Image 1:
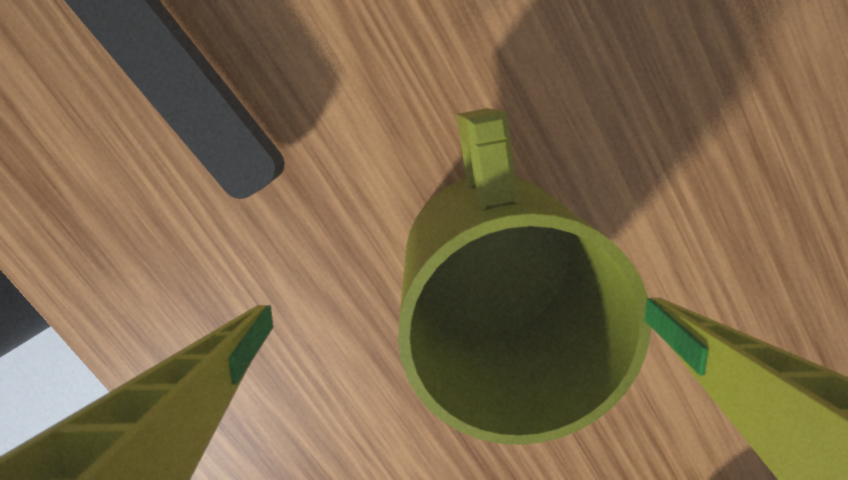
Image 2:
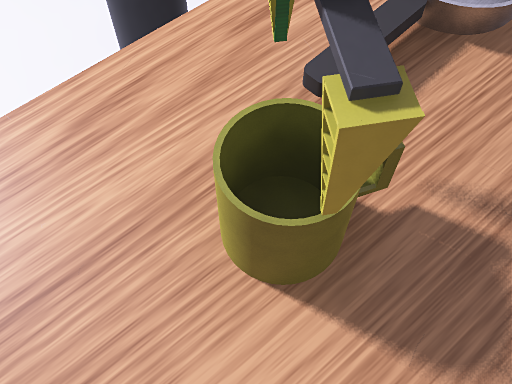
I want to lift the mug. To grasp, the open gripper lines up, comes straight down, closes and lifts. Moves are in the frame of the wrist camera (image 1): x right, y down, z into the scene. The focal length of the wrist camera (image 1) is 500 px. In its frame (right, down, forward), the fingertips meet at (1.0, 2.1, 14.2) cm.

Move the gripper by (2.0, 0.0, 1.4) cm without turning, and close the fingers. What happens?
It's held firmly, and lifts cleanly.
